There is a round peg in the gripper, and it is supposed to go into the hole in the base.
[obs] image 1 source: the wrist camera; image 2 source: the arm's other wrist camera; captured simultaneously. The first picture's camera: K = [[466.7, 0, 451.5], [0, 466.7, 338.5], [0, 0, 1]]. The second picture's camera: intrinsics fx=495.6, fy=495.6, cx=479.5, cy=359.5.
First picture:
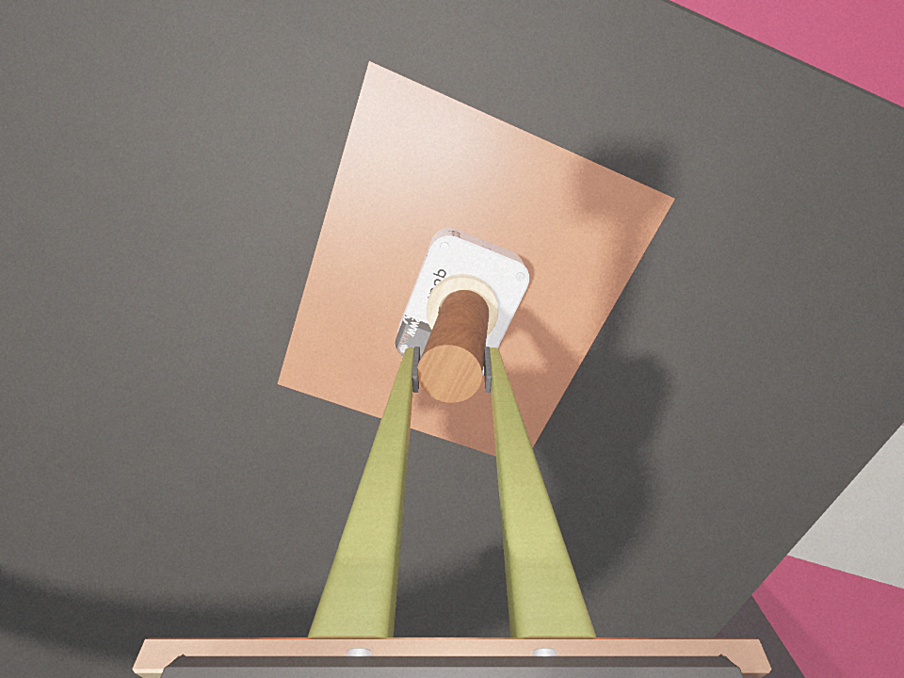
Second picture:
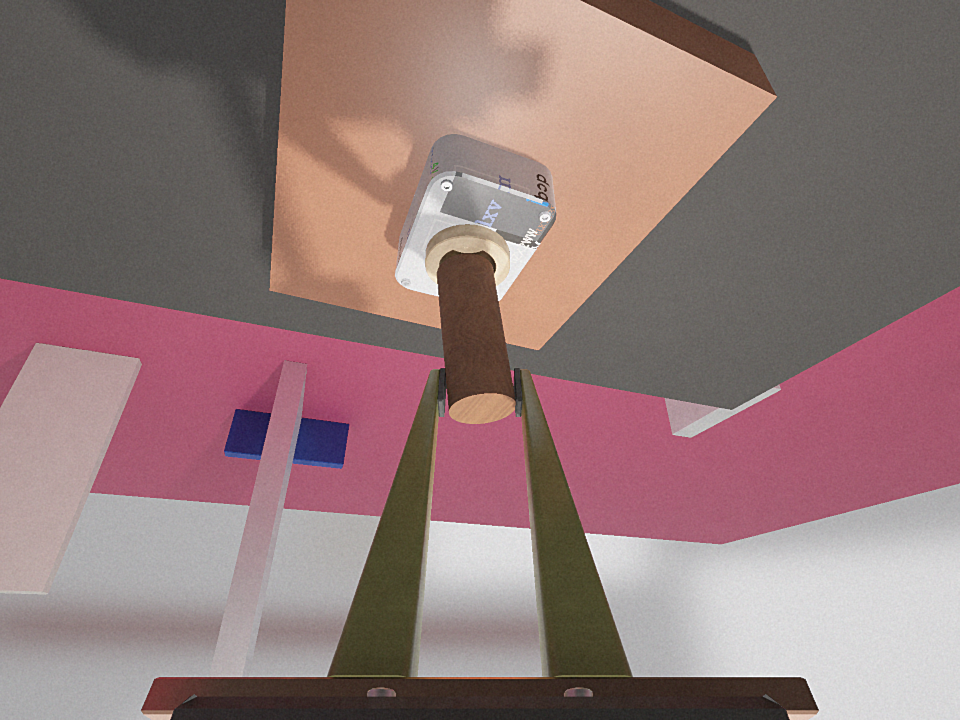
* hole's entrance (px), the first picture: [462, 312]
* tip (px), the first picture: [464, 313]
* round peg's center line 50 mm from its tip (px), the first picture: [452, 363]
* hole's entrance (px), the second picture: [467, 267]
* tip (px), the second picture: [465, 273]
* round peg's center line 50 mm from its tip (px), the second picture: [479, 387]
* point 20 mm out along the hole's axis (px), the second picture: [466, 309]
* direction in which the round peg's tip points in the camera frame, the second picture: [-0.11, -0.85, 0.52]
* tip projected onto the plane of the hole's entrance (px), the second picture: [465, 268]
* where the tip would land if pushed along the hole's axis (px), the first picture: [464, 311]
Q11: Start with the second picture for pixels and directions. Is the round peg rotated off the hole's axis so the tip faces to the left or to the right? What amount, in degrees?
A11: left, 7°
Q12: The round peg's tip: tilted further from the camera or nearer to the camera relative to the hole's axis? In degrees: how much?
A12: further, 1°
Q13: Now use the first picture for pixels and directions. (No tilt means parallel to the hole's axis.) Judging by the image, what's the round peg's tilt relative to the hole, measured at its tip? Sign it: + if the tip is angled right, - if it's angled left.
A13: 7°
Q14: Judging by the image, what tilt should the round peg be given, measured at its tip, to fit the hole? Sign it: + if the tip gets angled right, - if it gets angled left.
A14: -7°
